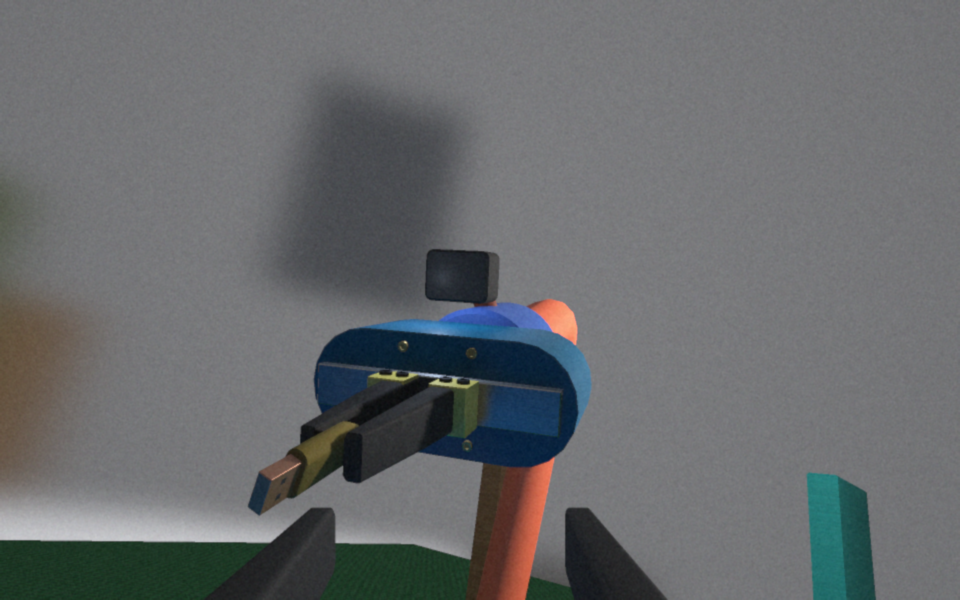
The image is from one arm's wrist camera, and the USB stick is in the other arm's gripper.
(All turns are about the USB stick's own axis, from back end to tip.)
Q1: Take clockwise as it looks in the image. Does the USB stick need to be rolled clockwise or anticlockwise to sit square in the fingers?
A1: Anticlockwise

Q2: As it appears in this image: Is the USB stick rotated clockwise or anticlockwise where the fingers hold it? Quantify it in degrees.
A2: Clockwise, 22°

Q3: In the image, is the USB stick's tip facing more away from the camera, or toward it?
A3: Toward

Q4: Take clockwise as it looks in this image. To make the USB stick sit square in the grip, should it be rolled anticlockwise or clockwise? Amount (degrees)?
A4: Anticlockwise, 22°

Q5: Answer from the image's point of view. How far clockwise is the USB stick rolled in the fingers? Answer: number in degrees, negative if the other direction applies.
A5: 22
